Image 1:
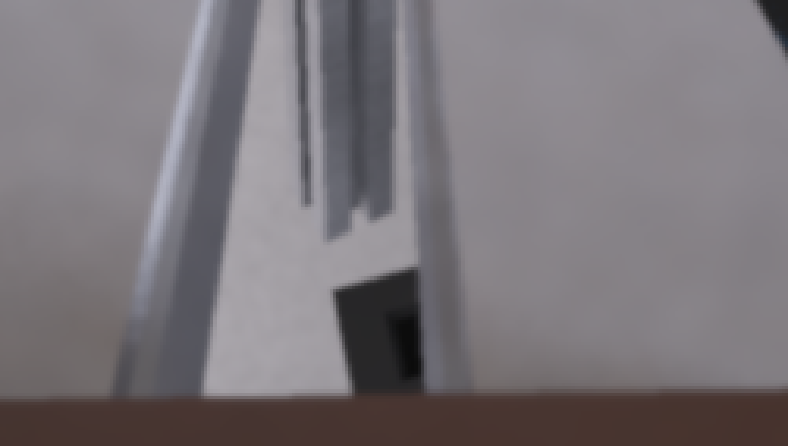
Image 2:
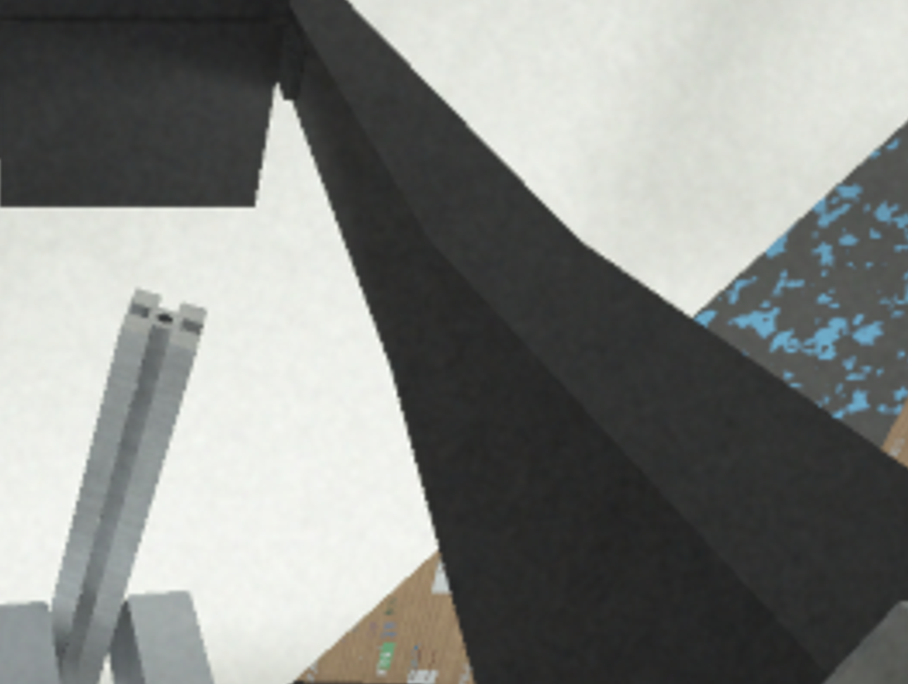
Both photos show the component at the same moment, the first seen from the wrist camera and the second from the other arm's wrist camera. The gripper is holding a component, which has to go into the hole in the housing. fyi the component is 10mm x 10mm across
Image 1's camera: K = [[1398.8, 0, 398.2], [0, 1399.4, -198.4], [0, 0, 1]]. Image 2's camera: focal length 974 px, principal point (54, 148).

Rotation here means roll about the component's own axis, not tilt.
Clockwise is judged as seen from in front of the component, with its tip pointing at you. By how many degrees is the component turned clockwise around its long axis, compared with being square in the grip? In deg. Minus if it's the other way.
+29
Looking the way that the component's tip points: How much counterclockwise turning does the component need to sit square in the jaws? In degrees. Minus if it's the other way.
-29
